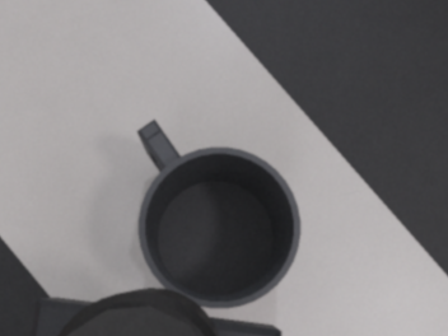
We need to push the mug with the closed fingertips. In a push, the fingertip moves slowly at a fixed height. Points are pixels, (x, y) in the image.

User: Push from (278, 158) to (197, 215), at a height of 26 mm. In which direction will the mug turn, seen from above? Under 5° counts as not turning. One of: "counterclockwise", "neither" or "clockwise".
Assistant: counterclockwise

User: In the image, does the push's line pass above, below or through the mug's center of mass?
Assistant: Above it

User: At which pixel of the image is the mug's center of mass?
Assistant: (211, 226)

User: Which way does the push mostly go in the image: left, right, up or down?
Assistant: left
